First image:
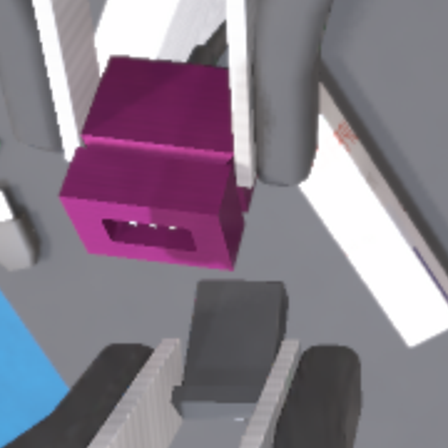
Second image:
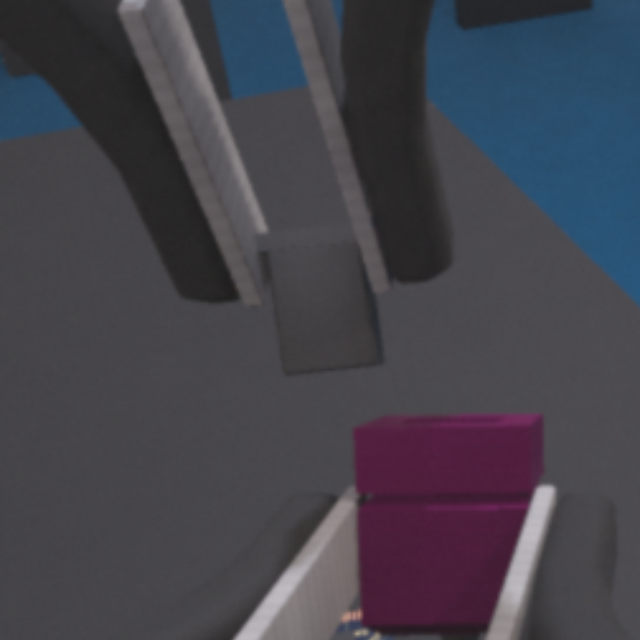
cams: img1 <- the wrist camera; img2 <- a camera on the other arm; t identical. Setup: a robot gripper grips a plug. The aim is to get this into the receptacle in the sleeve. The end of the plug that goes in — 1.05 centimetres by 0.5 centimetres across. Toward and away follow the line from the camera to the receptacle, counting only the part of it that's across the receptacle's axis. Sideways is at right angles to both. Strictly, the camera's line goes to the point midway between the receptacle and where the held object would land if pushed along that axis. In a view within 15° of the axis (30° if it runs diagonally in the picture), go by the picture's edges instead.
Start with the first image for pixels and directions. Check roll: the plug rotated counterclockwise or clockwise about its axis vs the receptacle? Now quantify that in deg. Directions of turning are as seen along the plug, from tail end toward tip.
3° counterclockwise
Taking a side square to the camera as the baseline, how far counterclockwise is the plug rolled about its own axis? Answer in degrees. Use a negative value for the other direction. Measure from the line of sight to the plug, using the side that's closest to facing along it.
14
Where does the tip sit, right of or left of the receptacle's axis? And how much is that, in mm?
12.6 mm right
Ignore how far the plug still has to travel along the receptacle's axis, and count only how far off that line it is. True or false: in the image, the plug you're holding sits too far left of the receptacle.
False
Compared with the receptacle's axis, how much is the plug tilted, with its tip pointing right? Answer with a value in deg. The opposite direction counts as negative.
-5
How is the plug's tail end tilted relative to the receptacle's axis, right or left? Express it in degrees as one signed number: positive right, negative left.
5
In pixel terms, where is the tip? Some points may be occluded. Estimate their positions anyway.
(244, 289)
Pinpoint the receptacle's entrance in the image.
(150, 235)
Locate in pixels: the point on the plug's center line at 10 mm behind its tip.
(234, 364)
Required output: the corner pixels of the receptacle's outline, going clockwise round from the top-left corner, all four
(99, 218), (190, 229), (198, 252), (111, 241)
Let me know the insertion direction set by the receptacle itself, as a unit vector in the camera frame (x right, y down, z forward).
[0.10, -0.87, 0.49]
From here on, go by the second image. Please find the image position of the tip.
(335, 369)
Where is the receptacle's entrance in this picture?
(453, 420)
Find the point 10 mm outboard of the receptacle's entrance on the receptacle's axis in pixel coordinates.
(450, 334)
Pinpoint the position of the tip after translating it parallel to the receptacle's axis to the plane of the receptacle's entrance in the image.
(337, 422)
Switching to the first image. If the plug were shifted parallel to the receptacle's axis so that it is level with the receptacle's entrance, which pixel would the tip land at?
(254, 246)
